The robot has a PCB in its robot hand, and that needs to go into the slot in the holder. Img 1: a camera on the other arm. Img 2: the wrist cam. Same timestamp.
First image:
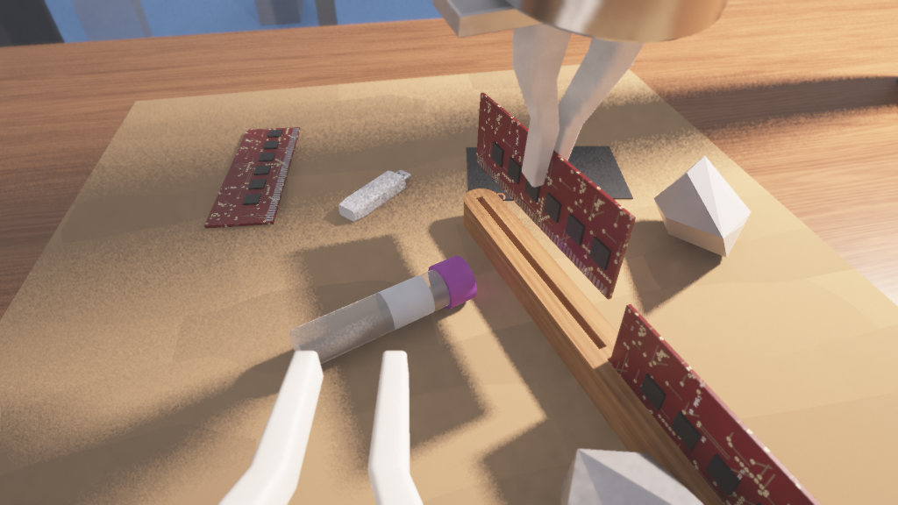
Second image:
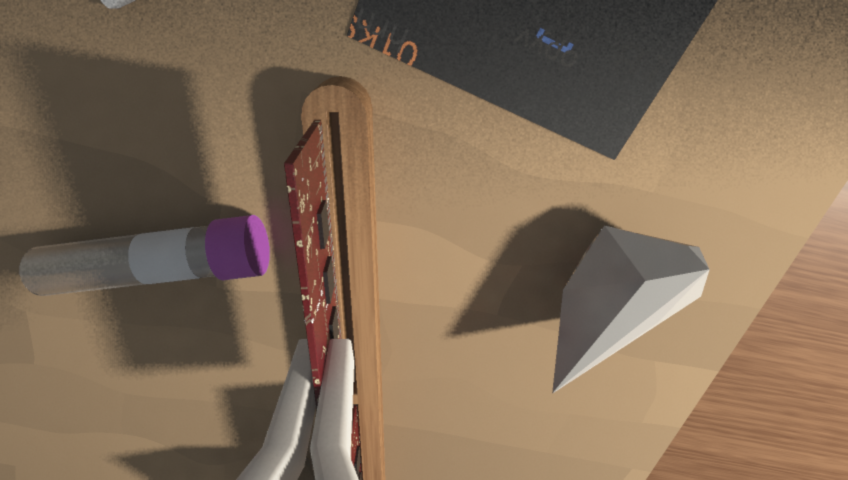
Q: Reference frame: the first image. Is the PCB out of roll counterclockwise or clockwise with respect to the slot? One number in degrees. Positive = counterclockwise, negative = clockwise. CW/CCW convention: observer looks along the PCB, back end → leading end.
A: 1
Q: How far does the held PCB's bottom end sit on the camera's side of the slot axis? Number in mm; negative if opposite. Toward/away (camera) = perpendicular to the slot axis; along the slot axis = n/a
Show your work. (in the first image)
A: The first image: leading end at [532, 219], slot at [531, 260]
The second image: leading end at [335, 301], slot at [344, 275]
Let g be the gap along the axis, d the offset away from the first image's camera, and s the offset to the right in the first image
s ≈ -1.3 mm
In the first image it looks 16.2 mm out along the axis: 0.75 g + 0.66 d = 16.2
In the second image it looks 7.5 mm out along the axis: 0.54 g - 0.8 d + 0.25 s = 7.5
Solving: g = 19.0 mm, d = 3.0 mm
Answer: -3.0
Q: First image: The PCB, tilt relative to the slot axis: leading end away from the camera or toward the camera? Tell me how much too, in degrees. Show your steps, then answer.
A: If it were straight, the PCB would be seen about 53° from end-on
It's seen about 55° from end-on
Its back end leans 55 - 53 = 2° away from the camera, so its leading end points toward the camera
Answer: 2 degrees toward
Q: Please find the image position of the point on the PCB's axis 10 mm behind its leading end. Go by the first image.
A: [535, 197]
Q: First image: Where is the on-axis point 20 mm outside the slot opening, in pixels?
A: [535, 222]
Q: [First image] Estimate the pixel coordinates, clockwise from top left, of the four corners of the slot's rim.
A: [477, 199], [483, 197], [604, 343], [597, 346]
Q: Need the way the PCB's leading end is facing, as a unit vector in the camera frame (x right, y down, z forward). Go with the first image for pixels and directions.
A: [-0.03, 0.78, 0.62]
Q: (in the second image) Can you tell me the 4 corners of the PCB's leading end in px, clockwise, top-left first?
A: [315, 130], [322, 130], [350, 426], [344, 426]
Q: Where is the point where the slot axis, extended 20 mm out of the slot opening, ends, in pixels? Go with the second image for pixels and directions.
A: [333, 313]
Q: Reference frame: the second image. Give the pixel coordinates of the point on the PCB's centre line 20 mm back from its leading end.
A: [325, 349]
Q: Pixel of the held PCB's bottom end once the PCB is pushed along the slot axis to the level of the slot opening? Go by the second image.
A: [345, 266]
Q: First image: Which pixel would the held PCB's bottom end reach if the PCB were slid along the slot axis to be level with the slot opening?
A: [528, 255]
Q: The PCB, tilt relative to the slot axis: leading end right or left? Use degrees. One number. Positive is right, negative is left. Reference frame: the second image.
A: -2
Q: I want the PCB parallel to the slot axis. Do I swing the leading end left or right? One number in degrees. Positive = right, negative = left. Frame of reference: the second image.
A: 2
